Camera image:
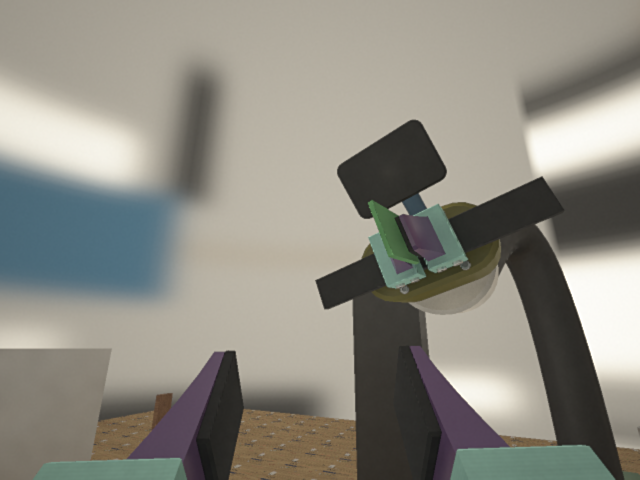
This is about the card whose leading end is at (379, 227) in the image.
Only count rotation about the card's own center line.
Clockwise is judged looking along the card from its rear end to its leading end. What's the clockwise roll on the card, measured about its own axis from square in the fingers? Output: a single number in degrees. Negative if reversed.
-1

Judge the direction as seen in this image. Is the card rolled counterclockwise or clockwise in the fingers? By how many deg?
1 degree clockwise

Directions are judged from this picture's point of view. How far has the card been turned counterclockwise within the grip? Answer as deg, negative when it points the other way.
-1

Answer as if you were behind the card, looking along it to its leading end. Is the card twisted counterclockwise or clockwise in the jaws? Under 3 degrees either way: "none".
none
